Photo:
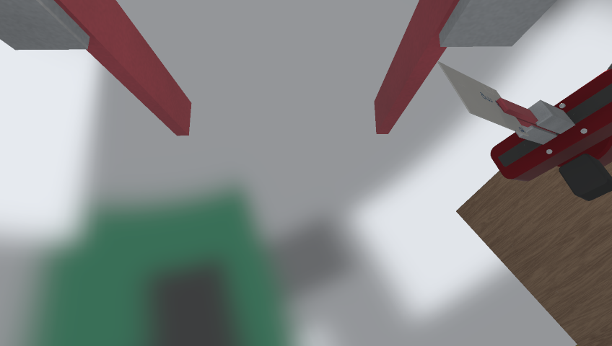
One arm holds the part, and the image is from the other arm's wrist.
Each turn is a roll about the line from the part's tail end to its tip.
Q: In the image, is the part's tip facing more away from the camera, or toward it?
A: Toward
